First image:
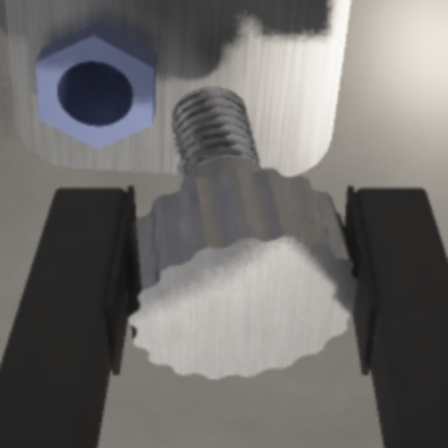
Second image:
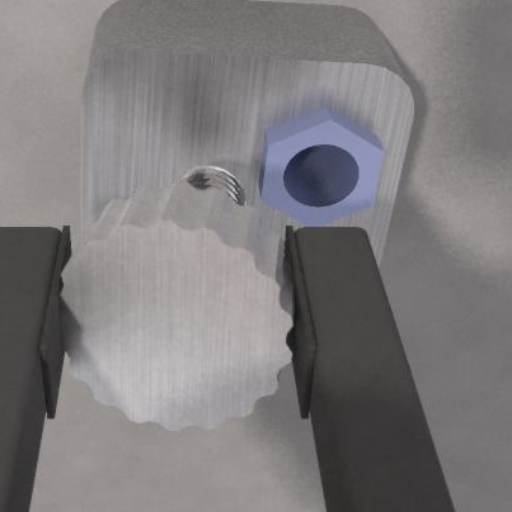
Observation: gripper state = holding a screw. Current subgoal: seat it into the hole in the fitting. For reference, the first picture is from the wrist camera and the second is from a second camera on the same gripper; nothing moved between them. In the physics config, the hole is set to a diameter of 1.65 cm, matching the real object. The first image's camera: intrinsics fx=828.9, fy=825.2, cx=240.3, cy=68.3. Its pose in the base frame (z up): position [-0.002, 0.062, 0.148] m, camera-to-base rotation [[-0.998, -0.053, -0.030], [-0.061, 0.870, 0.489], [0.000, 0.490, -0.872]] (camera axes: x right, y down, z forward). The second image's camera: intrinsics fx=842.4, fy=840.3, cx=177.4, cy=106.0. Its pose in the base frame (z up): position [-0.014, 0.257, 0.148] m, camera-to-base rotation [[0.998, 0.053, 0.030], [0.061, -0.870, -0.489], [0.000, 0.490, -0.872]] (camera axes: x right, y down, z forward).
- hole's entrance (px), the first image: [95, 94]
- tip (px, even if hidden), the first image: [208, 113]
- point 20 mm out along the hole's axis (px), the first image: [79, 147]
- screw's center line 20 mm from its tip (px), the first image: [222, 184]
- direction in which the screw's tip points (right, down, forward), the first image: [-0.16, -0.63, 0.76]
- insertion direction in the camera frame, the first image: [0.00, -0.49, 0.87]
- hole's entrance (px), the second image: [321, 176]
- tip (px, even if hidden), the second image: [209, 197]
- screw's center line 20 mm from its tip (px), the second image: [196, 243]
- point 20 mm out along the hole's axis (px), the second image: [336, 233]
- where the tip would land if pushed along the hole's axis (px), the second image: [208, 176]
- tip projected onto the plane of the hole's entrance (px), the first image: [209, 94]
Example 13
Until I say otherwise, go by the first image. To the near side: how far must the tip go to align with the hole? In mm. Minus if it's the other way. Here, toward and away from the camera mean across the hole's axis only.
-5.1
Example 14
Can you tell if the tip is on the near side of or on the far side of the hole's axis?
near side
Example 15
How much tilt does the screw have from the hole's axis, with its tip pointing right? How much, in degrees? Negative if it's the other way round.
-11
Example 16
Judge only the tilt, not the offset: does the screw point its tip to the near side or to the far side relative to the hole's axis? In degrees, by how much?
8° to the near side
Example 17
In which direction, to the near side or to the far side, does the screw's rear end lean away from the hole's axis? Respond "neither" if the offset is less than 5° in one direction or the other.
far side
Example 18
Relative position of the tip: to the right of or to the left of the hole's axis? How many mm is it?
24.1 mm right
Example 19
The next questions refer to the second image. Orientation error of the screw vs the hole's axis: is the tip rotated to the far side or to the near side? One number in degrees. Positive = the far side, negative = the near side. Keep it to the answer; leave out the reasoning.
12
